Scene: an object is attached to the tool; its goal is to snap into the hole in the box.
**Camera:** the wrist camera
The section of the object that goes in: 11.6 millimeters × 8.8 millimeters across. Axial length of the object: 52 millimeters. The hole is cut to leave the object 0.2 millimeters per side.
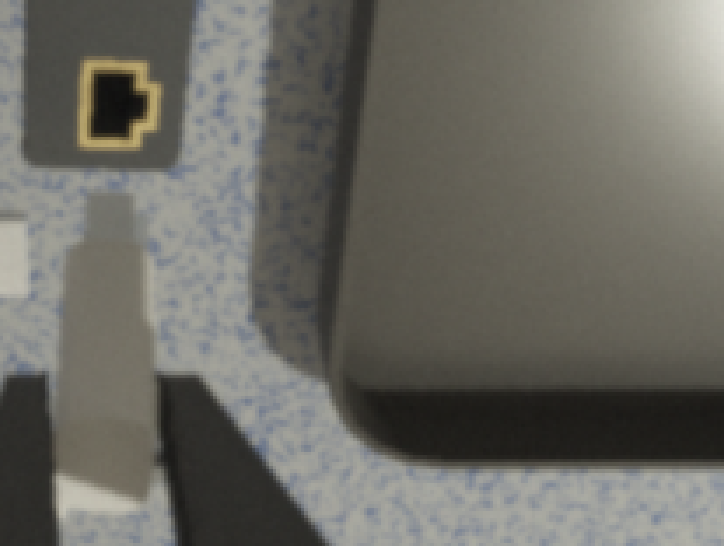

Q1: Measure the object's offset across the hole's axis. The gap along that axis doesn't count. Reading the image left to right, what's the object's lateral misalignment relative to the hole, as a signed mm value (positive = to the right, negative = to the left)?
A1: -1.0 mm
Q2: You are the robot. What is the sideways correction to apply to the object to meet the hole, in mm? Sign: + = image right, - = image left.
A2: +1.0 mm
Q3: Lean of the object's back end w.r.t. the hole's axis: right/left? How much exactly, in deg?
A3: Left, 1 degree
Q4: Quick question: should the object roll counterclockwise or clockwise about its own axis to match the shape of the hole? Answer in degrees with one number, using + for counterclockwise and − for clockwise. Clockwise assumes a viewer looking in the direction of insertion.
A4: 0
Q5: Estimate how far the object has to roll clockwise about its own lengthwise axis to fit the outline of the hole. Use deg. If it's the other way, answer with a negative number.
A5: 0
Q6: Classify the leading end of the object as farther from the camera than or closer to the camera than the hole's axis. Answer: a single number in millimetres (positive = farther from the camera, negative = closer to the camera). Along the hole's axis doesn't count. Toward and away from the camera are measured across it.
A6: 9.2
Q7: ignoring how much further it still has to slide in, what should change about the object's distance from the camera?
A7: make it closer
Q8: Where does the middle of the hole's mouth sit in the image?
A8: (112, 105)
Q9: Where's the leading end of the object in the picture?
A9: (108, 225)
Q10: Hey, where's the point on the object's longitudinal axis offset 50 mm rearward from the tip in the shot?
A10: (103, 454)
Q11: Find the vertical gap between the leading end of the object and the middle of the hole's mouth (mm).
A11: 19.3 mm
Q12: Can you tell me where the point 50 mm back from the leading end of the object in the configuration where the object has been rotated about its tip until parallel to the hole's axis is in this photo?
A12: (112, 456)
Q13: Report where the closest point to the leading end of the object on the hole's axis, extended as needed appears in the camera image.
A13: (113, 169)
